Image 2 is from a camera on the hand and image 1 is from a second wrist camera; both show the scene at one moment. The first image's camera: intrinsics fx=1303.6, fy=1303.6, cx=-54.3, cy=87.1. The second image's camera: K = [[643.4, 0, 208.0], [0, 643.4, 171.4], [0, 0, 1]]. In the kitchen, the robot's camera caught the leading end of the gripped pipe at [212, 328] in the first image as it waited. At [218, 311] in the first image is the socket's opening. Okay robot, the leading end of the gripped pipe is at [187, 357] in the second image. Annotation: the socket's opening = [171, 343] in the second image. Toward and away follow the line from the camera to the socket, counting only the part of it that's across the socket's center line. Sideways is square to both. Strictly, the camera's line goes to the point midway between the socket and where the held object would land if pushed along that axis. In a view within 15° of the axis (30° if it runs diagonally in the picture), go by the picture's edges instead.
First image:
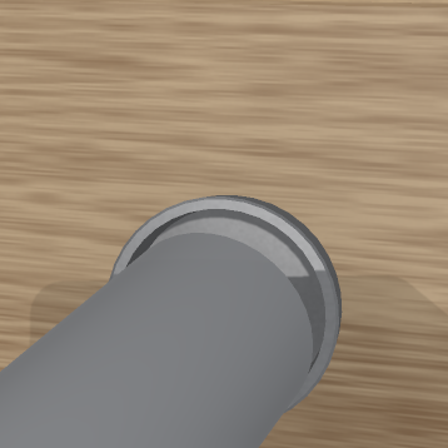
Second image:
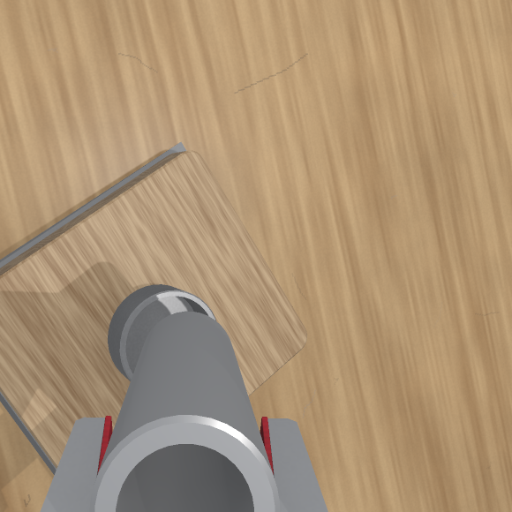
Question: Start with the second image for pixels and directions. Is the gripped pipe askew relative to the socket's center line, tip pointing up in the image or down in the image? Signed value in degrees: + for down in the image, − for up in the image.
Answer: -11
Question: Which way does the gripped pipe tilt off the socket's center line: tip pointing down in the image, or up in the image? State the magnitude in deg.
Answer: 11° up
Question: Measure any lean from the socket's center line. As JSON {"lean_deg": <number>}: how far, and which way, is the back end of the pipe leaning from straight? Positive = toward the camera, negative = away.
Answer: {"lean_deg": 19}
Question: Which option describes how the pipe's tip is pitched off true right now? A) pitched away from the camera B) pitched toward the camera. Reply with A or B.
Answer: A
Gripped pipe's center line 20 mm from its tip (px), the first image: [153, 391]
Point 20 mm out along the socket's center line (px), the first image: [200, 327]
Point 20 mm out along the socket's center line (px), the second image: [196, 358]
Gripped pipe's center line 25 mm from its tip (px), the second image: [187, 380]
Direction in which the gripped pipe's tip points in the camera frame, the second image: [-0.03, 0.06, 1.00]
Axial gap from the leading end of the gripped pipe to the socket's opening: 14 mm
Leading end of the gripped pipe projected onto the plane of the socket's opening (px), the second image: [171, 347]
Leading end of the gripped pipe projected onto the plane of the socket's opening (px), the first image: [224, 317]
